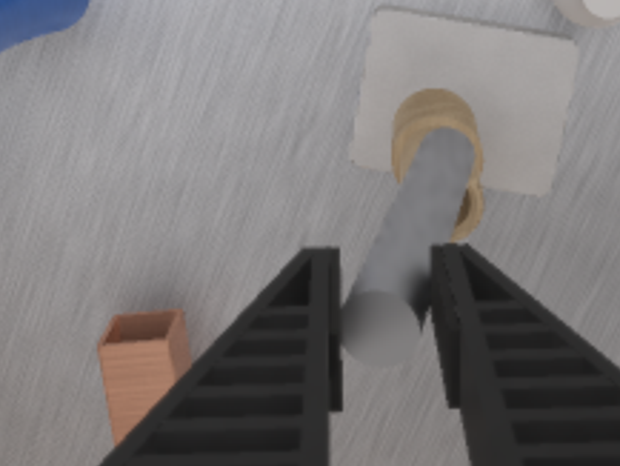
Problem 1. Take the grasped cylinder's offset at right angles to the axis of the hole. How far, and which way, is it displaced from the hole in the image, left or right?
2 mm right

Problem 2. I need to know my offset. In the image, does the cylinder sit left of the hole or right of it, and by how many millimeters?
Right of it, 2 mm

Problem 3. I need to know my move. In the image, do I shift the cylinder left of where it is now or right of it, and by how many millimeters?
Left of it, 2 mm

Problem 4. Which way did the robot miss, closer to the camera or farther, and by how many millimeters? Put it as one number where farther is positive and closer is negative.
-12 mm

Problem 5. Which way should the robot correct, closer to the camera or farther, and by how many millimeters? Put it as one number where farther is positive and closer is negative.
+12 mm

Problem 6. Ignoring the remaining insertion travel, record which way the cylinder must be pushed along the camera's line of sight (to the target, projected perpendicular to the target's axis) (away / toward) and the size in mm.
Away, 12 mm

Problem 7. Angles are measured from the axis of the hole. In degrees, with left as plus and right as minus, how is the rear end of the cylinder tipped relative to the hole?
+9°
